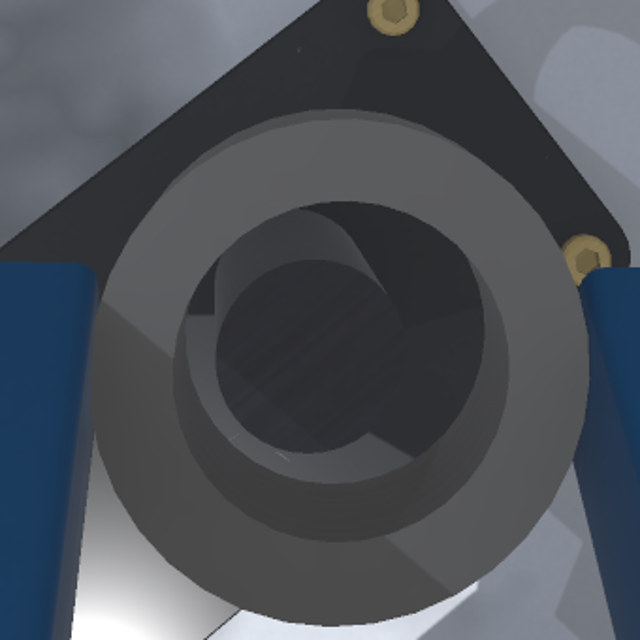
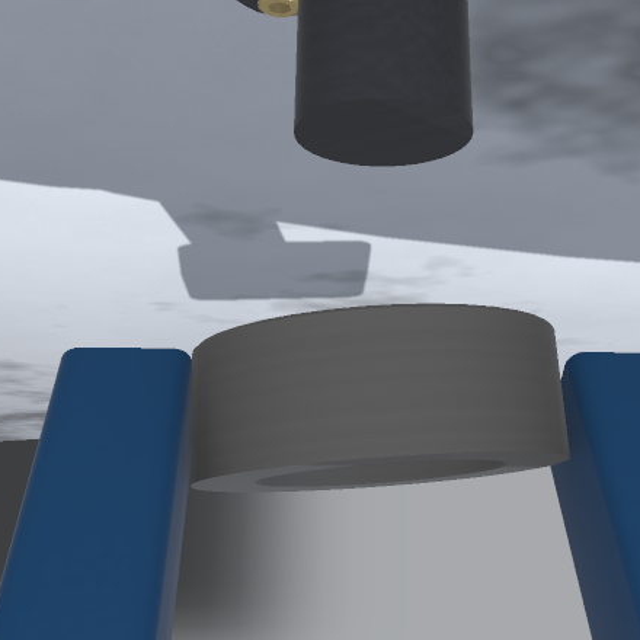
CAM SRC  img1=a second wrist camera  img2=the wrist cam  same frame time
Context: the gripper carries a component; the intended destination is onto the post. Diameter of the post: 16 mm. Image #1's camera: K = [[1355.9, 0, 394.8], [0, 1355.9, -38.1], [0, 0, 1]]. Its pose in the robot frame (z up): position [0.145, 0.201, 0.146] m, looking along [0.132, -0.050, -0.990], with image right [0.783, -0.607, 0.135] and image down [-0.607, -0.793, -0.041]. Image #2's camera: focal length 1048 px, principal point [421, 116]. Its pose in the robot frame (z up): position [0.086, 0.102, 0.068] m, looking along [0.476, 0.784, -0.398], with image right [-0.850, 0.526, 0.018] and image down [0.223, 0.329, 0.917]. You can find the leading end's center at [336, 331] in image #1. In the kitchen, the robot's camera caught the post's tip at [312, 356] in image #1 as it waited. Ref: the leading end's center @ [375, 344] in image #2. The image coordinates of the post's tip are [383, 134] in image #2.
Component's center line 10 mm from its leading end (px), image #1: [342, 367]
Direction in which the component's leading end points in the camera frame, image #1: [-0.08, 0.05, 1.00]
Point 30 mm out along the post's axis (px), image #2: [385, 491]
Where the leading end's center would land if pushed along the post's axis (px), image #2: [374, 158]
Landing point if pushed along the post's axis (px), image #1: [317, 283]
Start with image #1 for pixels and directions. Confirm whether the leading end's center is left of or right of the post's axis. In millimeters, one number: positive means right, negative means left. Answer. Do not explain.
+0.4
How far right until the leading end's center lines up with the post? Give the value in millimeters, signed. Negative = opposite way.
-0.4
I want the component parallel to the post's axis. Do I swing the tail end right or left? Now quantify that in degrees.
Right, 3 degrees
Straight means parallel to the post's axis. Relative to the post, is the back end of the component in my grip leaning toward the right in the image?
No
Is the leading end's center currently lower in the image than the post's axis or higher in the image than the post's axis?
Higher
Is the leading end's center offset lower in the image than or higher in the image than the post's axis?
Higher
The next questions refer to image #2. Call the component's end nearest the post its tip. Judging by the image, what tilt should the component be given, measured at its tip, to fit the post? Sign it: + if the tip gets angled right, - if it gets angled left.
3°
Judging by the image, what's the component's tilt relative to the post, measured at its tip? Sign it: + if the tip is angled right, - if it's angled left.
-3°
